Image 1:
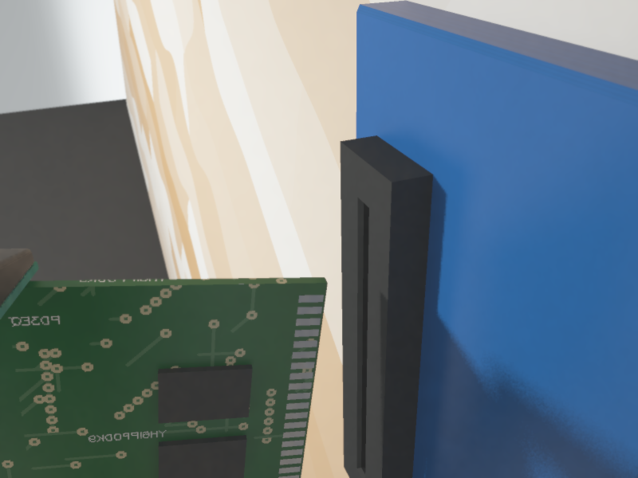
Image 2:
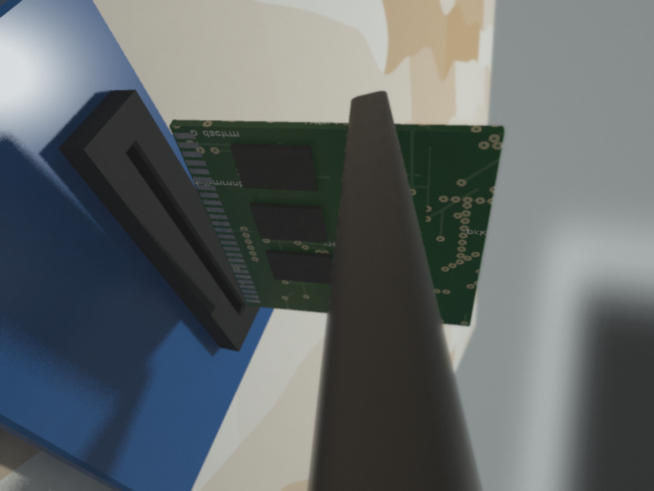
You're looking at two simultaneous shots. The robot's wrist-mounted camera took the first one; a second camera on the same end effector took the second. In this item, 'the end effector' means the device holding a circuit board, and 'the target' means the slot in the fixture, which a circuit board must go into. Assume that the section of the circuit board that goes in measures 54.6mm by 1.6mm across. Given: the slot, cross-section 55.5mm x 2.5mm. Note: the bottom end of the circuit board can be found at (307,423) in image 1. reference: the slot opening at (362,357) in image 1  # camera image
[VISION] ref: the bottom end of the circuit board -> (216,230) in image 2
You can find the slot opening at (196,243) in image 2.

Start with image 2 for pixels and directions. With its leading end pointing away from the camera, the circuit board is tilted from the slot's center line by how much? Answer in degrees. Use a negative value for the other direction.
-12

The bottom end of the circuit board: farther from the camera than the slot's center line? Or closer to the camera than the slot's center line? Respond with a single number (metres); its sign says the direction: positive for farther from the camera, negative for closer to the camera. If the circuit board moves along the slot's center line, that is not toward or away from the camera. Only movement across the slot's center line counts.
-0.0081

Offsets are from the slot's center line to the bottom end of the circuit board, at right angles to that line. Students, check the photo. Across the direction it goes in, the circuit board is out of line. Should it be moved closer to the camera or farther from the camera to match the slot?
Farther

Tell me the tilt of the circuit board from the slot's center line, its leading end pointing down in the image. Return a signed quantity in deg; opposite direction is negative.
2
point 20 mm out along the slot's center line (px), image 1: (244,391)
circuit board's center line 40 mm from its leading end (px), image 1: (40,443)
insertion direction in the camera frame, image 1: [0.93, -0.20, 0.32]
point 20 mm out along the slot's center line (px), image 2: (273,252)
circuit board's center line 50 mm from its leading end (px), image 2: (470,246)
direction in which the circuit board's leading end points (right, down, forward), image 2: [-0.98, -0.06, 0.20]
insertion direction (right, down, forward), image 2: [-0.91, -0.09, 0.40]
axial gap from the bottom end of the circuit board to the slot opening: 0.0108 m
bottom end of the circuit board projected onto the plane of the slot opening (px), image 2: (174,226)
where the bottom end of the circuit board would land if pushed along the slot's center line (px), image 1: (367,404)

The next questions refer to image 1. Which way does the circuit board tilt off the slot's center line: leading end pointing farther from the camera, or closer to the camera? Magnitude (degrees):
closer, 1°
